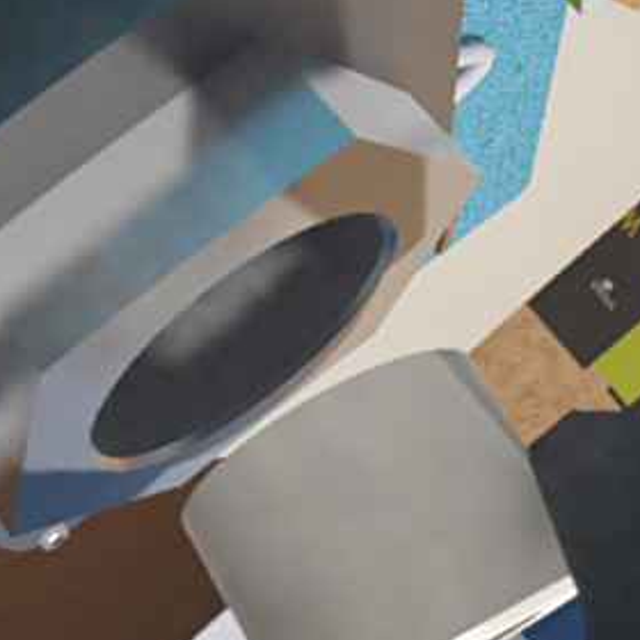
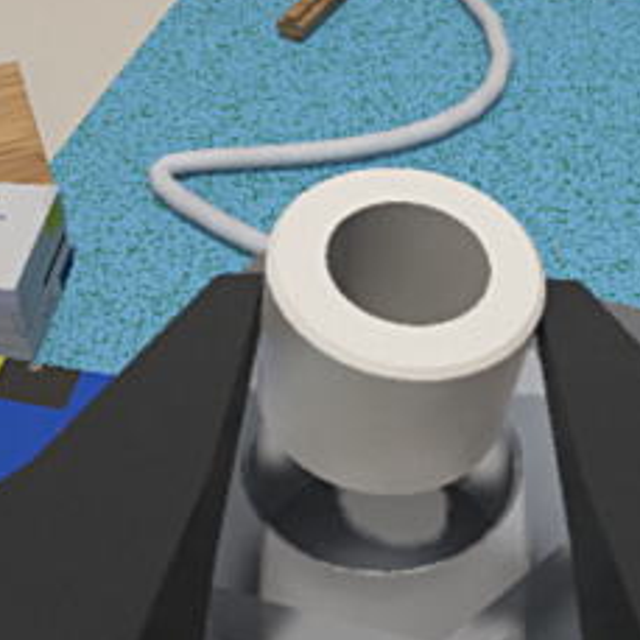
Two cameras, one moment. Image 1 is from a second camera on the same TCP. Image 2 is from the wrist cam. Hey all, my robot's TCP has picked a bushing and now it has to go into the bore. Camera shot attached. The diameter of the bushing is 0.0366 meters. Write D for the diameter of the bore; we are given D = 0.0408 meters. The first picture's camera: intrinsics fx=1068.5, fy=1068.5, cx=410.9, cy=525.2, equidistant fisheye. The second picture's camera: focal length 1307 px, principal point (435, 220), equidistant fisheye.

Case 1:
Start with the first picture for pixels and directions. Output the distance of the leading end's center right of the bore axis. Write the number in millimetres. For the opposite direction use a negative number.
0.3
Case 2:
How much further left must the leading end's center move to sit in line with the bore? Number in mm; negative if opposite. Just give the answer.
0.3
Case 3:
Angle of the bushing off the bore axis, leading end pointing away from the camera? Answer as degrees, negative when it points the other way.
4.3
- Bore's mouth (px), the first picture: (247, 348)
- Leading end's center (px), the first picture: (329, 446)
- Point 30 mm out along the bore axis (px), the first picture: (415, 557)
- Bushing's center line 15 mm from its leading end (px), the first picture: (398, 562)
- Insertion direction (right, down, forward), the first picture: [-0.63, -0.77, 0.09]
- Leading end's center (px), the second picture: (381, 387)
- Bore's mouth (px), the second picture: (381, 458)
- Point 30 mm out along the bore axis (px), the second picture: (382, 316)
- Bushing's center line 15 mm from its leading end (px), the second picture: (395, 322)
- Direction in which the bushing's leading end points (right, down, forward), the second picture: [-0.16, 0.69, 0.71]
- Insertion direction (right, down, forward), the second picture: [-0.03, 0.77, 0.64]
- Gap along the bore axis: 14.4 mm
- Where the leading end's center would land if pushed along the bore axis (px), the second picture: (381, 451)
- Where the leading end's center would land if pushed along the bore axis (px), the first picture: (252, 349)
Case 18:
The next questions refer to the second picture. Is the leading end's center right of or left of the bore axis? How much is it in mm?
0.0 mm
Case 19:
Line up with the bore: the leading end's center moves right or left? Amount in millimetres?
0.0 mm
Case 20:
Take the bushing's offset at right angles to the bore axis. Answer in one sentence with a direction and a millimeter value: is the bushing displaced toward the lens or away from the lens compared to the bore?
It is displaced 1.3 mm away from the lens.
